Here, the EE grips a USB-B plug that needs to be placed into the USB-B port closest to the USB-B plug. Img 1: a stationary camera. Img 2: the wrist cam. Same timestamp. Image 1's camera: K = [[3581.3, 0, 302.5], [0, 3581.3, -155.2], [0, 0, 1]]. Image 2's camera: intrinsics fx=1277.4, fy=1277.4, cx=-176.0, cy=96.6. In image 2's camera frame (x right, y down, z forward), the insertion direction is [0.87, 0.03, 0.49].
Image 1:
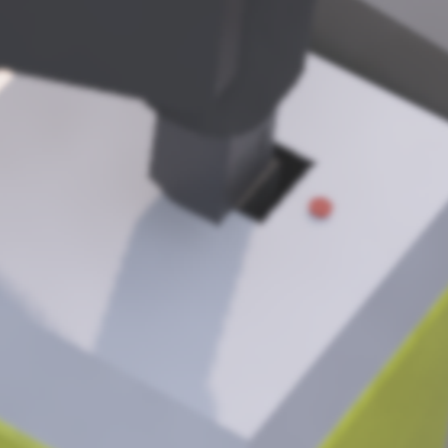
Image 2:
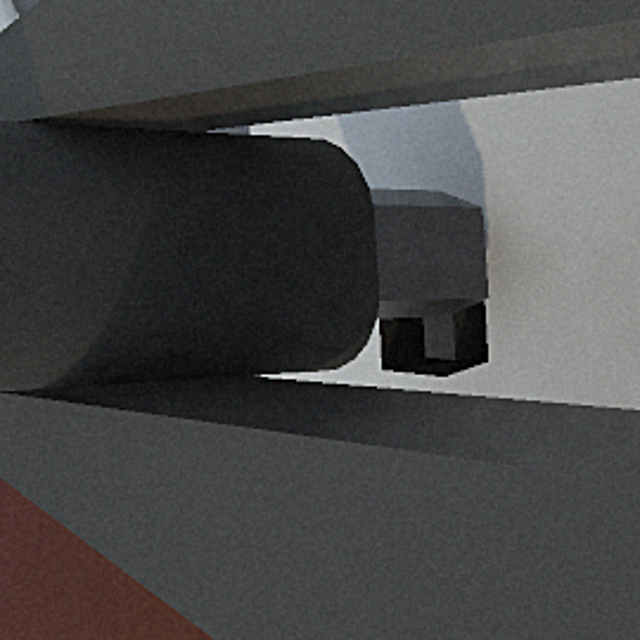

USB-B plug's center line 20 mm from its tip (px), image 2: [205, 253]
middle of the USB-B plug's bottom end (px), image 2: [436, 253]
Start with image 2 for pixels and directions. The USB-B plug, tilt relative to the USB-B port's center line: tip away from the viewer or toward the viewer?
toward
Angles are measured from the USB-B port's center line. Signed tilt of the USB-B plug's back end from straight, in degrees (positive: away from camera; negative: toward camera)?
+2°
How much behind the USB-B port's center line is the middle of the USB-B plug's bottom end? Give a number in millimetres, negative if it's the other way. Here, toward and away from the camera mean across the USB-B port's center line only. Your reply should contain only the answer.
-2.2
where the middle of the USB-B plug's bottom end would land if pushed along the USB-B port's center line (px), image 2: [451, 252]
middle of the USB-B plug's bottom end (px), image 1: [204, 177]
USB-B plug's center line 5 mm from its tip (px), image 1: [210, 134]
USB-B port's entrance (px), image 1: [248, 172]
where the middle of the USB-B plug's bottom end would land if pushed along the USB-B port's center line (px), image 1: [203, 190]
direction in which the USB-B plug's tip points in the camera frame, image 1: [-0.11, 0.72, 0.68]
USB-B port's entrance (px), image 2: [430, 310]
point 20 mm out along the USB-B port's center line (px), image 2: [213, 326]
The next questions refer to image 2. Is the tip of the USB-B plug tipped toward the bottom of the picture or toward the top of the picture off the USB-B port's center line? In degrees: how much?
2 degrees down
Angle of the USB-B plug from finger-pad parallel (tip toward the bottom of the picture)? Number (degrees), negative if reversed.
1
